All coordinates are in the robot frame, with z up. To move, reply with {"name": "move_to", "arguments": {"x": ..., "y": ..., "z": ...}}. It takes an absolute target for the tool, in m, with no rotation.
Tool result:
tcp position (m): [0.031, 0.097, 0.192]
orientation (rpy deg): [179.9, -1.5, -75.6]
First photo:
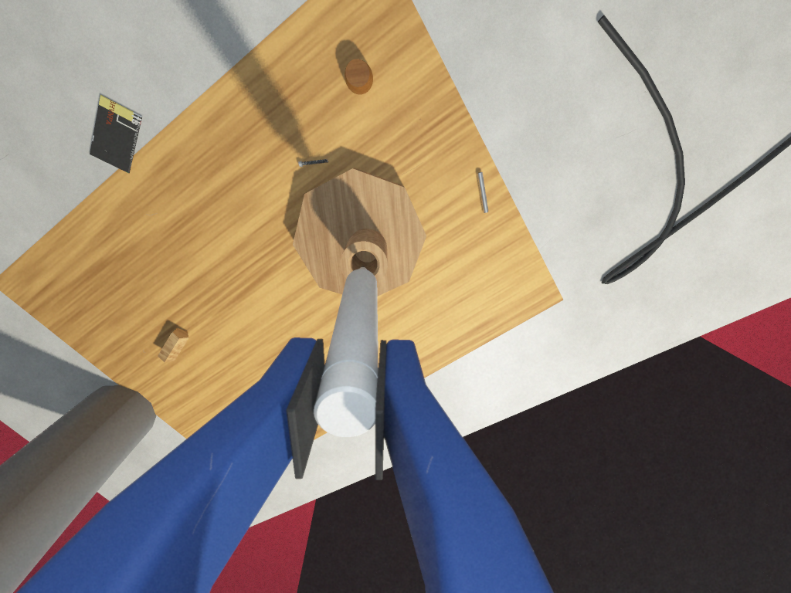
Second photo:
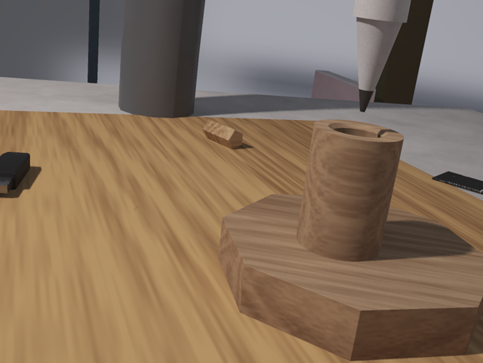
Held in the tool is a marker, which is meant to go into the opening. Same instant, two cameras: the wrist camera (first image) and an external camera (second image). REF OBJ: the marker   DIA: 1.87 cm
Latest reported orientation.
[179.9, -1.5, -75.6]

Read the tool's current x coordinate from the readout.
0.031

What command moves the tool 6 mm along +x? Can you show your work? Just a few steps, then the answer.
Now at [0.031, 0.097, 0.192]
Move by [0.006, 0.000, 0.000]
x: 0.031 + 0.006 = 0.037
y: 0.097 + 0.000 = 0.097
z: 0.192 + 0.000 = 0.192
=> {"name": "move_to", "arguments": {"x": 0.037, "y": 0.097, "z": 0.192}}
